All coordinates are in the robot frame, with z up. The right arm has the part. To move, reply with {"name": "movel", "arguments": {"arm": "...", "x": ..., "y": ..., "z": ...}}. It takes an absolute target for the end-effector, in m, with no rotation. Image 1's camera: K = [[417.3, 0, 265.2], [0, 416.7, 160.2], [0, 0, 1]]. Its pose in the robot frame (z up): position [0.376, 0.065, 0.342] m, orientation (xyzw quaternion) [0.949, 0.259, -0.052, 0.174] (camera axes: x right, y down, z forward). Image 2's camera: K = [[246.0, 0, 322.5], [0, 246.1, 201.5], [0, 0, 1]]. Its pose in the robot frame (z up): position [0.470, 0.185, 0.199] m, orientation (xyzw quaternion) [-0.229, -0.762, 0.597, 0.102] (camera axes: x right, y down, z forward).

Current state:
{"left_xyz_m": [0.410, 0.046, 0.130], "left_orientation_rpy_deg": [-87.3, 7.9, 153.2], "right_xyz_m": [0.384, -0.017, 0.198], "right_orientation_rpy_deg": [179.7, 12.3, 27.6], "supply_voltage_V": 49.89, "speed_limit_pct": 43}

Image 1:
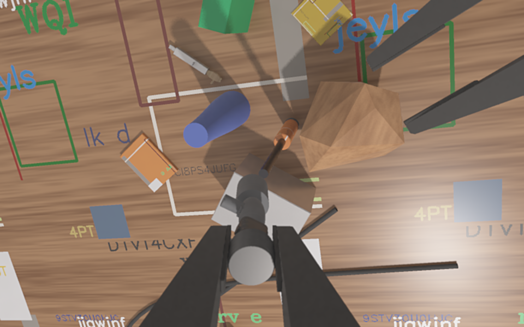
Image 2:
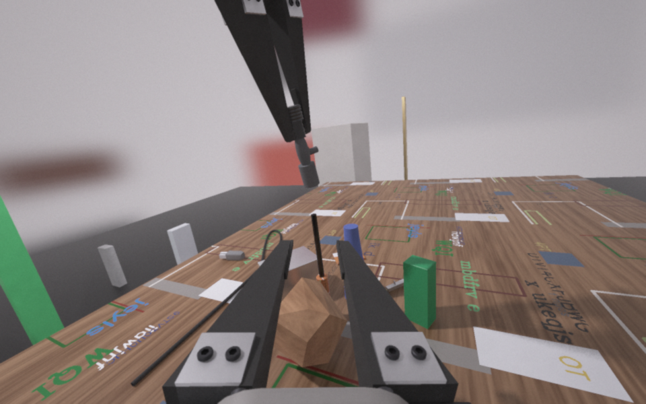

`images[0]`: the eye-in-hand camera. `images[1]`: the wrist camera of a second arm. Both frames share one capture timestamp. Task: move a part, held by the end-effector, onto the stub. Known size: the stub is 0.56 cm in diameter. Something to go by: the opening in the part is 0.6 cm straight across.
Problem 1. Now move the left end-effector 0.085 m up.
{"name": "movel", "arguments": {"arm": "left", "x": 0.410, "y": 0.046, "z": 0.215}}
